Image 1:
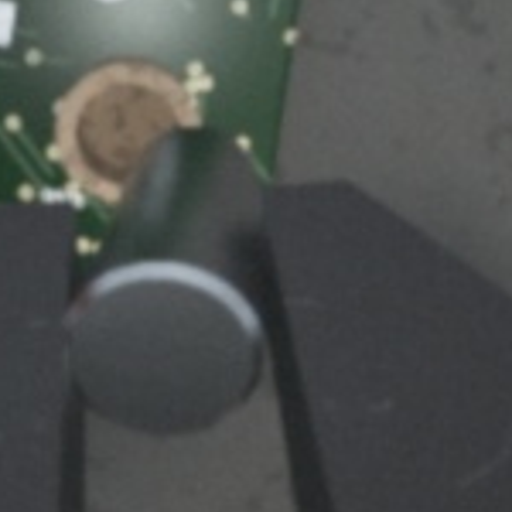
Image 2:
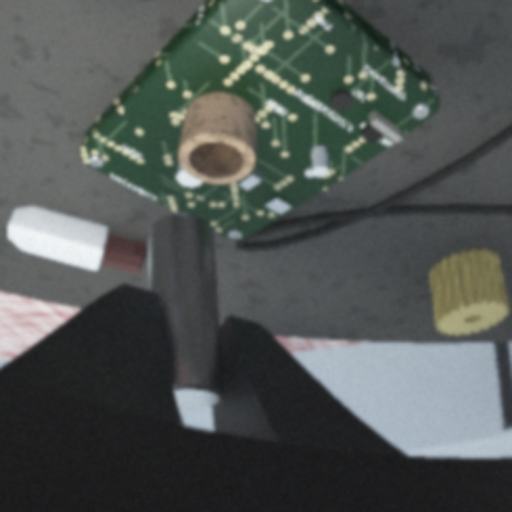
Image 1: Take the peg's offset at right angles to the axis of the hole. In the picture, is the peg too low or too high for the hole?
It's too low in the picture.
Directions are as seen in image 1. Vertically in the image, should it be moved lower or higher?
Higher
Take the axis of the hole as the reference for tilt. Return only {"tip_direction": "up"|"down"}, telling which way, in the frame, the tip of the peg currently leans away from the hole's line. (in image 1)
{"tip_direction": "up"}
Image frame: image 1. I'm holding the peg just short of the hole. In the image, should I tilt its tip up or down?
Down
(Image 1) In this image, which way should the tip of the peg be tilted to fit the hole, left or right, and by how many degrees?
Left, 7 degrees
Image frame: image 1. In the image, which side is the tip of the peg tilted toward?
Right
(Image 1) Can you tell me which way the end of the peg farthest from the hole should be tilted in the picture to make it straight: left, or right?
Right
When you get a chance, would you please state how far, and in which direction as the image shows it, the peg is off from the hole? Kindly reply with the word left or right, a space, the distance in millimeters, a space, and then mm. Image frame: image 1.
right 6.9 mm
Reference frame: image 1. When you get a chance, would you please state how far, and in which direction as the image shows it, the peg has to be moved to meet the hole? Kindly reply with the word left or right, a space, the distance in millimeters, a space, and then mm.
left 6.9 mm
